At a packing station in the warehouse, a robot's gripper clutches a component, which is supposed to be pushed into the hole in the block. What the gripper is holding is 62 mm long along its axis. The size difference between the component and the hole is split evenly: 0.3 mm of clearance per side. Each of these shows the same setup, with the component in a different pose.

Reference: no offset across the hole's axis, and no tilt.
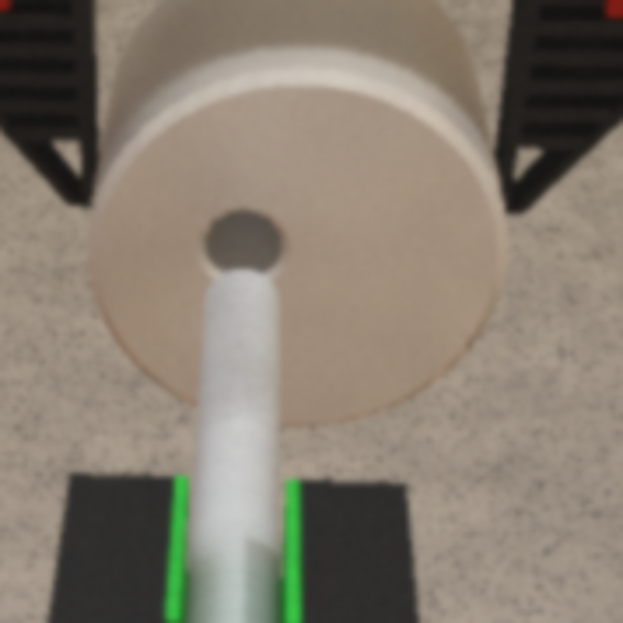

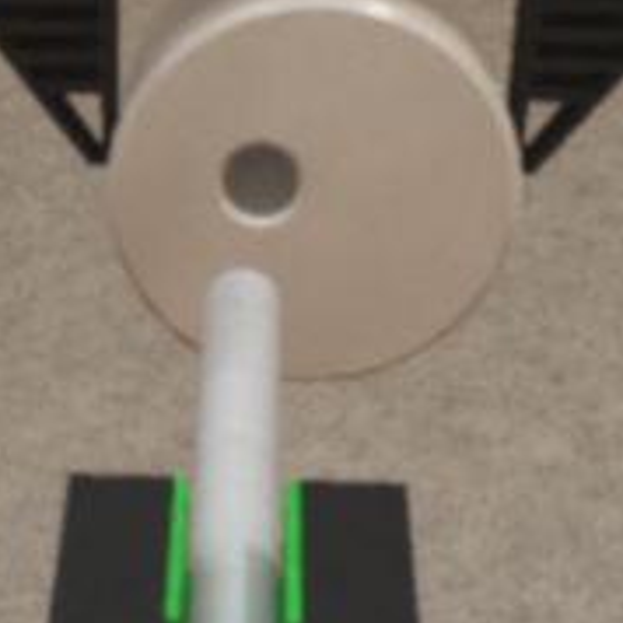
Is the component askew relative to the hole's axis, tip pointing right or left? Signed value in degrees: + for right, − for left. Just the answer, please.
0
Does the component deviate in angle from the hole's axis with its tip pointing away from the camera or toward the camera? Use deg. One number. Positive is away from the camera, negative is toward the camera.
-9
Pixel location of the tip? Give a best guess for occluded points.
[241, 297]
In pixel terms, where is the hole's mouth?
[260, 184]
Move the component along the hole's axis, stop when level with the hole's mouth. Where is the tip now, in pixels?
[244, 238]

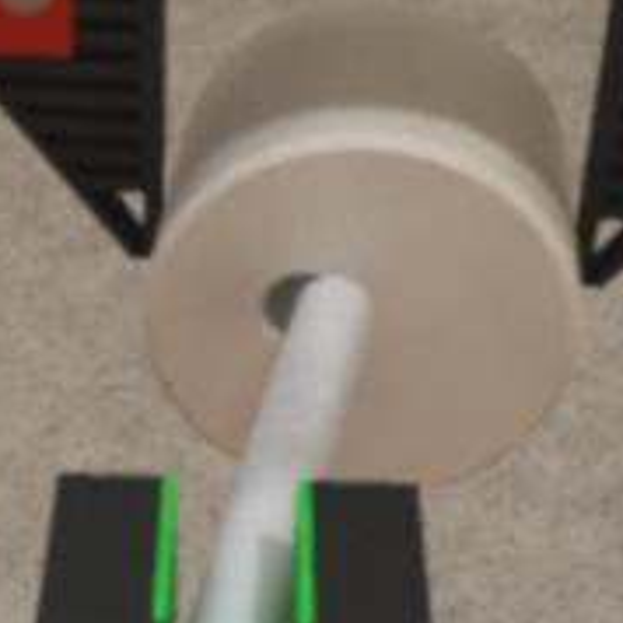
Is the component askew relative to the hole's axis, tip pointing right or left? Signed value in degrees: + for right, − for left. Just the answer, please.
6
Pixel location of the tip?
[336, 305]
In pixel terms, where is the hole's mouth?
[304, 313]
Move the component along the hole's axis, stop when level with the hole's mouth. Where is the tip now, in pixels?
[336, 303]

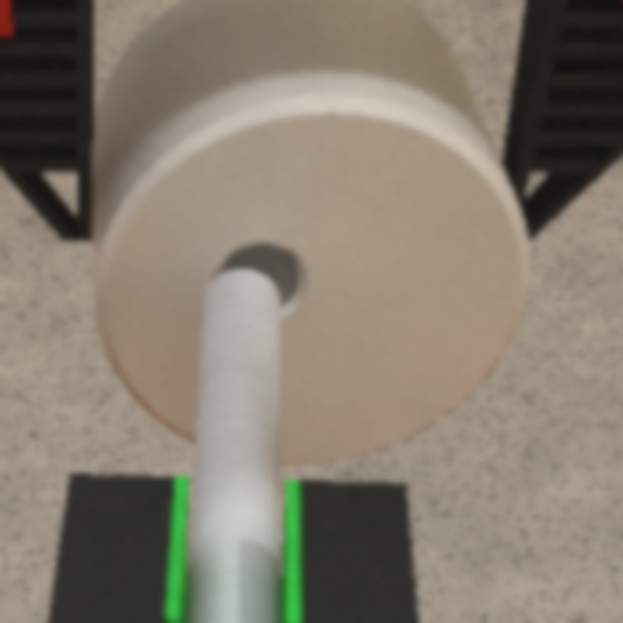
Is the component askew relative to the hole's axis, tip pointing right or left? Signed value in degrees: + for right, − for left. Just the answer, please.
5
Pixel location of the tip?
[241, 297]
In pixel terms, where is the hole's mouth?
[260, 283]
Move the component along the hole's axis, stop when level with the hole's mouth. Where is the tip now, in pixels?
[241, 295]

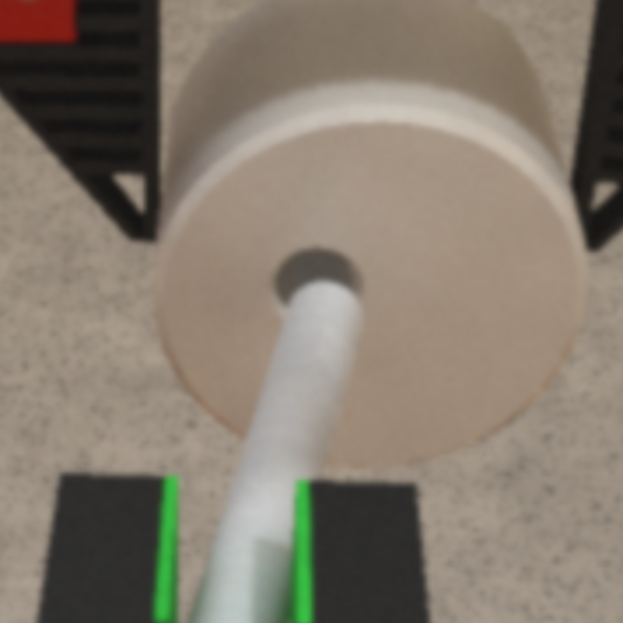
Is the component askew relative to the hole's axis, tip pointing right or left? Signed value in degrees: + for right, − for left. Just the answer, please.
10
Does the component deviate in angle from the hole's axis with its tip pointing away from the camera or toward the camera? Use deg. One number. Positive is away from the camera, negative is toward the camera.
2
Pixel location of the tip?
[326, 311]
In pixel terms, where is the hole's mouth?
[315, 288]
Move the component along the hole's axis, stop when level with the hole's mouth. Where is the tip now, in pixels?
[326, 294]

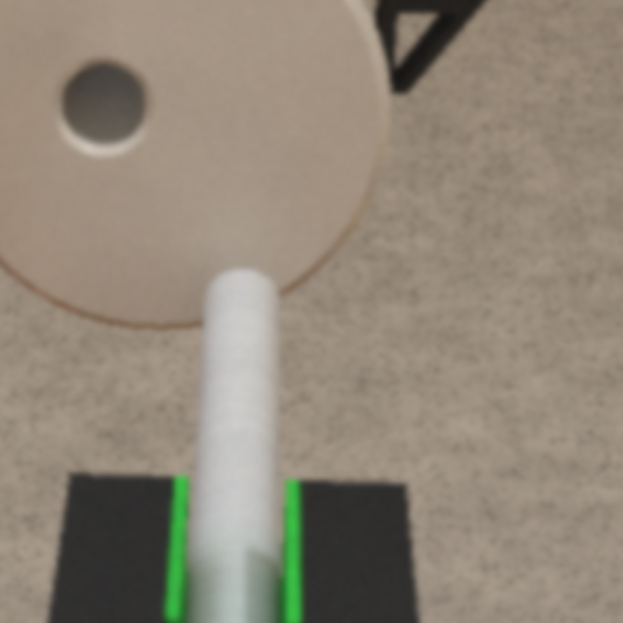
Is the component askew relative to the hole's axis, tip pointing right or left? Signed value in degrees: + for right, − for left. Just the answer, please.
3
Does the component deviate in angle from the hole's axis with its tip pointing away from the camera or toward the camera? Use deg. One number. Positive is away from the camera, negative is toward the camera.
-8
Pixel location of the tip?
[241, 297]
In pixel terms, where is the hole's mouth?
[103, 107]
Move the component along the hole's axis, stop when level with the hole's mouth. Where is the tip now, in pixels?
[241, 295]
